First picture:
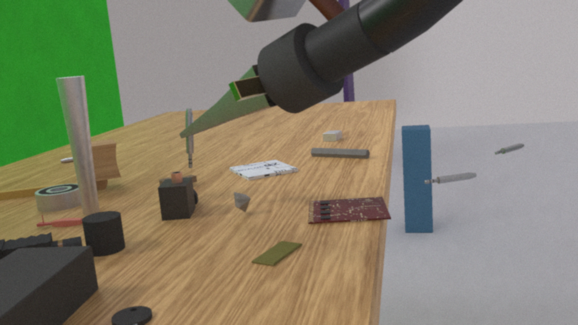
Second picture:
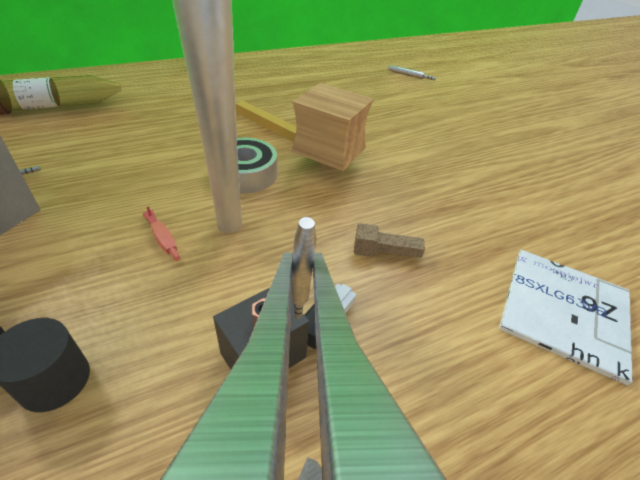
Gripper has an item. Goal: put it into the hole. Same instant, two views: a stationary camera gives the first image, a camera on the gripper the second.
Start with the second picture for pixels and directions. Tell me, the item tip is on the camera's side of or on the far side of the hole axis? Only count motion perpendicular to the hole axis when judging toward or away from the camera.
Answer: Camera's side
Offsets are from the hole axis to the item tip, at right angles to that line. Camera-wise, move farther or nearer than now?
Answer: Farther
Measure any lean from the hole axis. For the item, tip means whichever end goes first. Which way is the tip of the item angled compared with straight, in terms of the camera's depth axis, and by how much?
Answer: Away from the camera, 6°
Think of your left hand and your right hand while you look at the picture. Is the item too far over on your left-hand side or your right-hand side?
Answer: It's too far over on the right-hand side.
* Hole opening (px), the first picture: (176, 172)
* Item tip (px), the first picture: (190, 167)
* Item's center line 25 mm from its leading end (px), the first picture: (189, 140)
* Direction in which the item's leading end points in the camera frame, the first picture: [-0.02, 0.97, 0.25]
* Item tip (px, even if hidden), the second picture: (297, 315)
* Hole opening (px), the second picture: (263, 308)
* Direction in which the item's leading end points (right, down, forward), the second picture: [-0.09, 0.64, 0.76]
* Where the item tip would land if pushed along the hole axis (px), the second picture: (297, 317)
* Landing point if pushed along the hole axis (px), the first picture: (190, 169)
